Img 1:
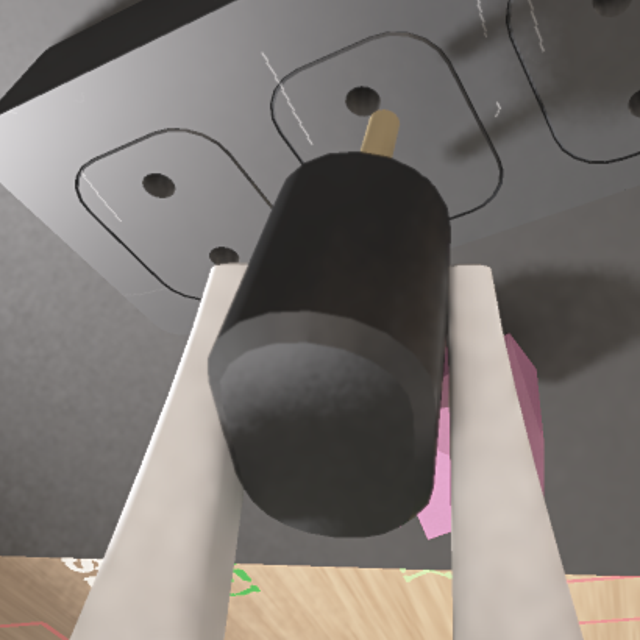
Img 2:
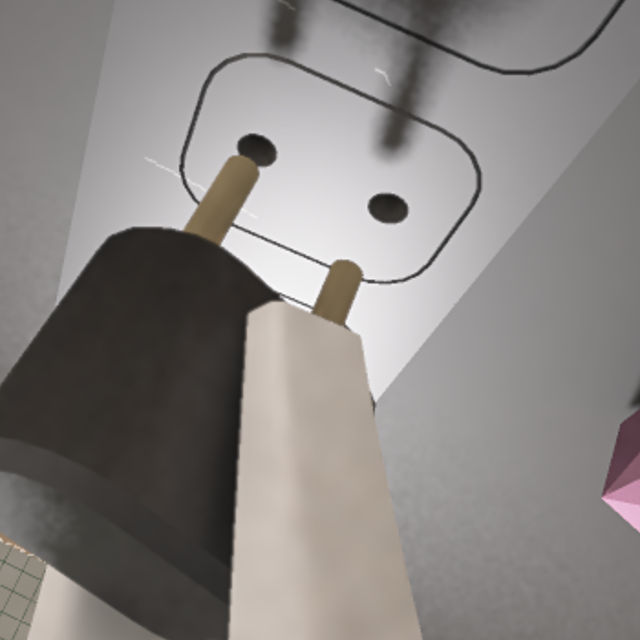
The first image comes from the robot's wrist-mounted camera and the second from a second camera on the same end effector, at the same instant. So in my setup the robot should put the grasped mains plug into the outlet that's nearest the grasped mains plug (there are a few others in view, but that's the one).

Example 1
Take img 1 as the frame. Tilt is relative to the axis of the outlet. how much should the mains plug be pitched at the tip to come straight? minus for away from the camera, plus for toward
+2°
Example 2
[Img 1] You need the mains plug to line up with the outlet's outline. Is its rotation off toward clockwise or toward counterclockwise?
It's off toward clockwise.
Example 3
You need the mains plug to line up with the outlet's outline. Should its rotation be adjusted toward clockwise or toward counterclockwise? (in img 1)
It should be adjusted toward counterclockwise.
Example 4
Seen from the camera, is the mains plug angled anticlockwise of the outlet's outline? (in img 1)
No
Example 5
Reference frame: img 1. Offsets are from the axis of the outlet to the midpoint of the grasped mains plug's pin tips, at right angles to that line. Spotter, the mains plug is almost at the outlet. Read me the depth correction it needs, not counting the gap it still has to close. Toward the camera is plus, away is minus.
-1.4 mm
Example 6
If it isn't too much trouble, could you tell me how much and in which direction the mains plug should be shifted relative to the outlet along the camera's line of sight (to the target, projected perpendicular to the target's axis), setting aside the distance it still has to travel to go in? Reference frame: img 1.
1.4 mm away from the camera
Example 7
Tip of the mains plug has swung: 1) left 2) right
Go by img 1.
2
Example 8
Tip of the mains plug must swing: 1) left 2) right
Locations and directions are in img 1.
1
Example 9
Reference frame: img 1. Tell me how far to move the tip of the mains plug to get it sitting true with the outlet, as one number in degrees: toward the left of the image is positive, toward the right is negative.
5°
